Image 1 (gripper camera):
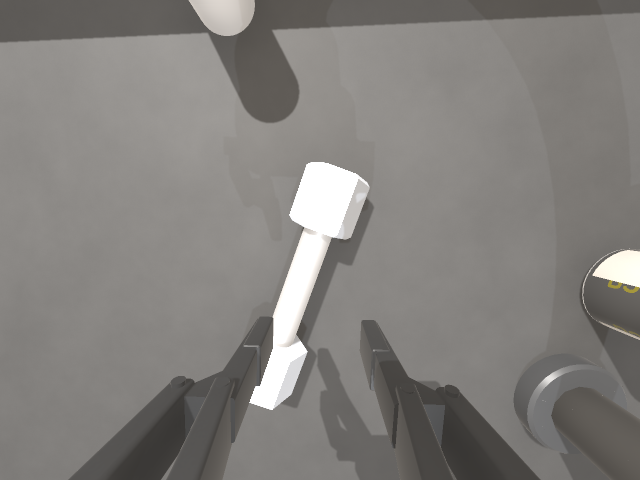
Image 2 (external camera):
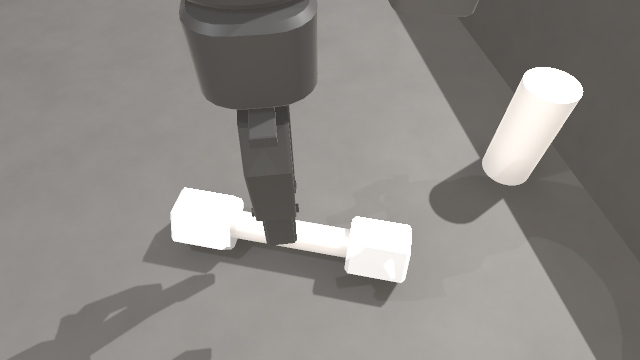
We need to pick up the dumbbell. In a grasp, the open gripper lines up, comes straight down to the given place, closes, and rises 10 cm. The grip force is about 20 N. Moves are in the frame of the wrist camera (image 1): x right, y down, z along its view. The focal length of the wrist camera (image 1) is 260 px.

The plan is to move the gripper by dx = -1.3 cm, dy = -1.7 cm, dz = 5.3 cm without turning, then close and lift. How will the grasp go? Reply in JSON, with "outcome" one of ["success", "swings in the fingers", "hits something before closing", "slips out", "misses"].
{"outcome": "misses"}

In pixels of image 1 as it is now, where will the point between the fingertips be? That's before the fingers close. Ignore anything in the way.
(300, 287)

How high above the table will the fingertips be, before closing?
4.2 cm

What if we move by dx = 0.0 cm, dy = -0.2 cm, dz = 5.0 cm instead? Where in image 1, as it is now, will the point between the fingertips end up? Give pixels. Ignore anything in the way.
(317, 307)

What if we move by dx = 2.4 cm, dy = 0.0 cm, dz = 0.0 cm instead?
(359, 334)
